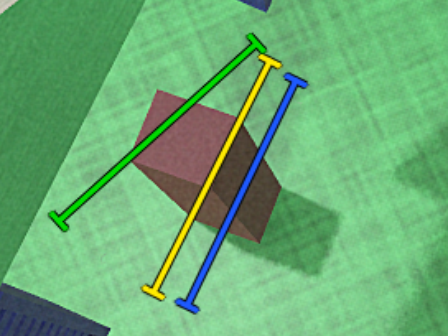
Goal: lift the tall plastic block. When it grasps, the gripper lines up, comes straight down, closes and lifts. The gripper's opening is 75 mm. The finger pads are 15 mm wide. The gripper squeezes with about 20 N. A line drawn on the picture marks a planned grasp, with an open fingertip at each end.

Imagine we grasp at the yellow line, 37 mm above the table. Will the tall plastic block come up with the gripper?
Yes
